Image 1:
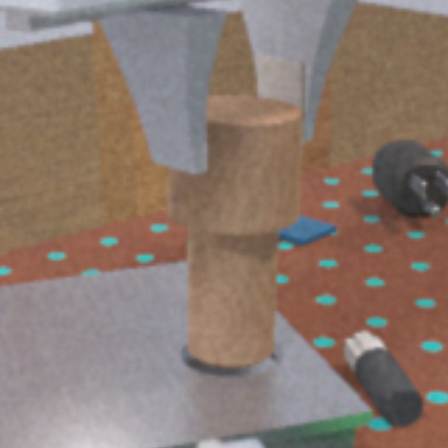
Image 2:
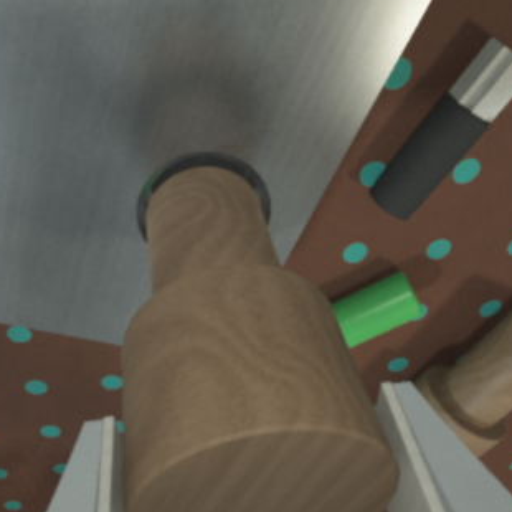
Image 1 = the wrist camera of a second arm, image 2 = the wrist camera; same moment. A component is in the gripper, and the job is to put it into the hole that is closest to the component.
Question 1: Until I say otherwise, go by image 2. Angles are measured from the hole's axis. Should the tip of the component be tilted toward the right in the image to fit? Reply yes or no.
yes
